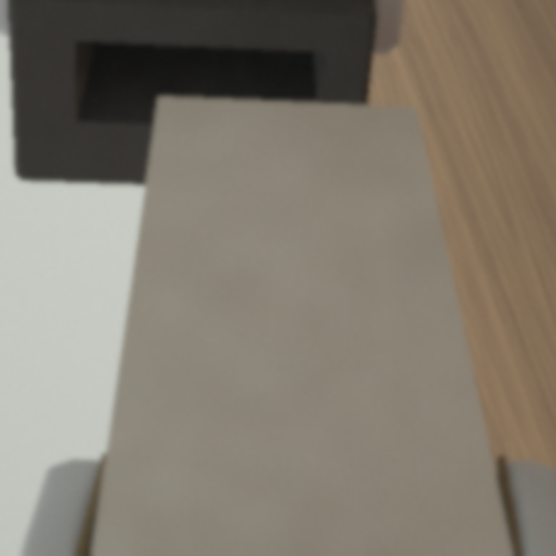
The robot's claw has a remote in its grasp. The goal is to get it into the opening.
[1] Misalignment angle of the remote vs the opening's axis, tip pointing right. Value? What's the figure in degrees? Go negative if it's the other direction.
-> 0.0
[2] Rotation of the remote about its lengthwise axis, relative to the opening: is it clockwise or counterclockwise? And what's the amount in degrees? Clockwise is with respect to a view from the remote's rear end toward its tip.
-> 0.0°
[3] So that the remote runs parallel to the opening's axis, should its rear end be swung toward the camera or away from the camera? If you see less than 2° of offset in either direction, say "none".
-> none
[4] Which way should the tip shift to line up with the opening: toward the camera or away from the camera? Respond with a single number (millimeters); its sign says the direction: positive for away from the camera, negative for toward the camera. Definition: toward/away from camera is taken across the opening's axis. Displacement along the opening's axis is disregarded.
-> 0
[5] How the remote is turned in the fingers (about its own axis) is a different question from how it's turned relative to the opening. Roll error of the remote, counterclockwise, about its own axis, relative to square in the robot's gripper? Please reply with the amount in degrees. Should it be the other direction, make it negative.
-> -4.3
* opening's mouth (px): (200, 87)
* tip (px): (285, 139)
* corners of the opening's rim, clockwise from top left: (74, 40), (327, 51), (319, 131), (75, 121)
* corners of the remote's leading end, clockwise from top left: (158, 95), (416, 106), (406, 181), (156, 172)
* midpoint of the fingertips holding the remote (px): (303, 475)
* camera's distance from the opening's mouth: 19.9 cm
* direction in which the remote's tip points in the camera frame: [-0.06, -0.45, 0.89]
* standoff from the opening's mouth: 14 mm
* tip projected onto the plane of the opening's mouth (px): (284, 90)
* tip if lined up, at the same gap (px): (196, 135)
